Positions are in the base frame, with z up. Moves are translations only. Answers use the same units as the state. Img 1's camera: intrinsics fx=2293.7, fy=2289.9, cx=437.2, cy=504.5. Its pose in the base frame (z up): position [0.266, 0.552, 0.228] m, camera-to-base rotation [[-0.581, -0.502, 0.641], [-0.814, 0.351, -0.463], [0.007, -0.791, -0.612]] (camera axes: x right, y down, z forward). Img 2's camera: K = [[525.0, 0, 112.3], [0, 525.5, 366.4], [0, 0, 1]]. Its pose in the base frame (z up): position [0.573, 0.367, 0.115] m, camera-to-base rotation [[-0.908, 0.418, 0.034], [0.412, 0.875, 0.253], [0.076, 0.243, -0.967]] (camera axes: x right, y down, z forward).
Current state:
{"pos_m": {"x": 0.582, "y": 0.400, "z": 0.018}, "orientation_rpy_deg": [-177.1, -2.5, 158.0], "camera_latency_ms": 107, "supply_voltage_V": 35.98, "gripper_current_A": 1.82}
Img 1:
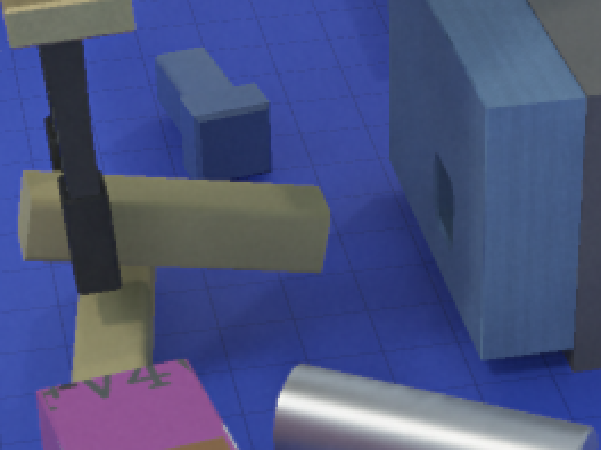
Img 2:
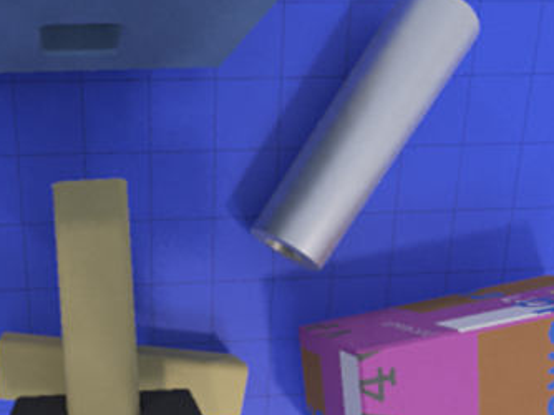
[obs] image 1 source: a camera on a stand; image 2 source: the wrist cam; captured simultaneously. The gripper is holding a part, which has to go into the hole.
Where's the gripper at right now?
{"x": 0.582, "y": 0.400, "z": 0.018}
